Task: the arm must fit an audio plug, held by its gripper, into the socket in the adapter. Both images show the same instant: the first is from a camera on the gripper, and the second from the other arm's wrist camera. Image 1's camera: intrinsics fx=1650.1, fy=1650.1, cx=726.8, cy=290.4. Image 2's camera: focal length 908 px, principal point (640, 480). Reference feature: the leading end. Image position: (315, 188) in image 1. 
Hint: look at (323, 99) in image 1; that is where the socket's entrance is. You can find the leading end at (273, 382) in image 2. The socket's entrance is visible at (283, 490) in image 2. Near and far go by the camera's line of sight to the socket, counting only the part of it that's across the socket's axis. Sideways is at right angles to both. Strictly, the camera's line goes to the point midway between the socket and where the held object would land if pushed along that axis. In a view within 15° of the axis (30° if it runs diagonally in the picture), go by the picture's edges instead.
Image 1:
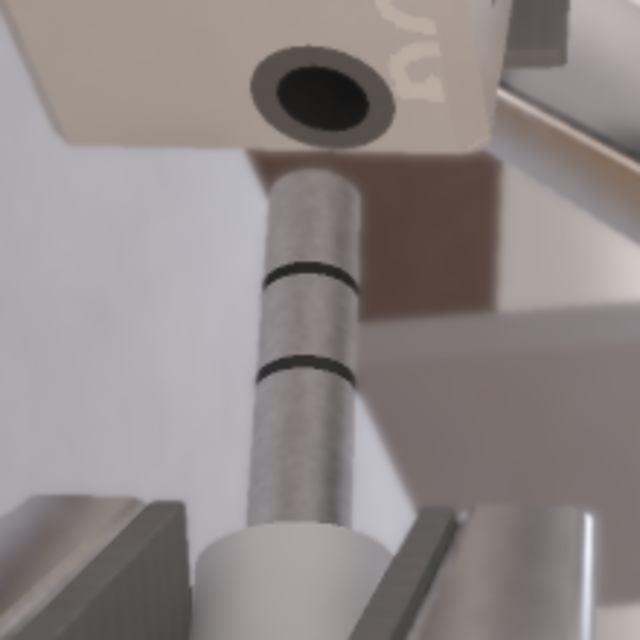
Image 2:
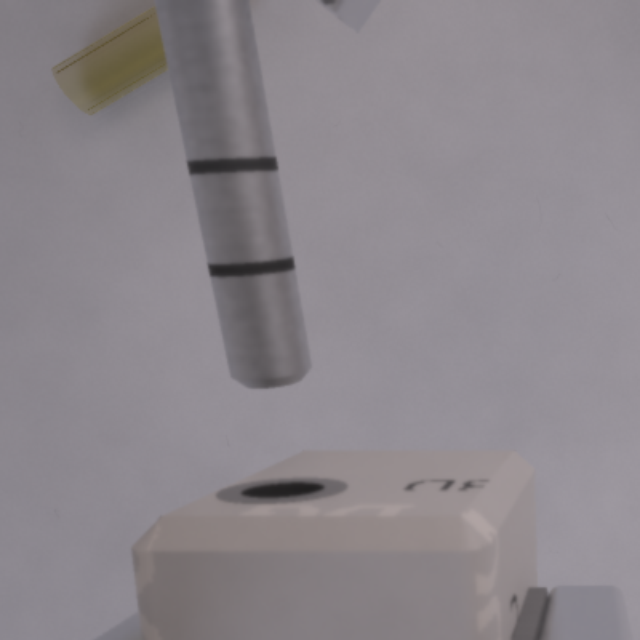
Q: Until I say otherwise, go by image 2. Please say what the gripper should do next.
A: Tilt the audio plug's rear end 6° right and 6° away from the camera, pivoting on its leading end. Shift the audio plug 1.3 mm away from the camera. Then push it straight in.
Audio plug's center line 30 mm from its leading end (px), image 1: (297, 569)
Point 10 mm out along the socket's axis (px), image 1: (297, 198)
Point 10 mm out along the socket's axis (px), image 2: (274, 374)
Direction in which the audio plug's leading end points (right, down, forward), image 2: [0.05, 0.94, 0.33]
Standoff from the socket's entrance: 9.4 mm
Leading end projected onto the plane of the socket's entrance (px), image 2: (282, 493)
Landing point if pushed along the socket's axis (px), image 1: (338, 95)
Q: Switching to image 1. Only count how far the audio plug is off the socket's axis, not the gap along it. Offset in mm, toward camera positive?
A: 0.8 mm
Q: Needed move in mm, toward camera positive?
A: -0.8 mm
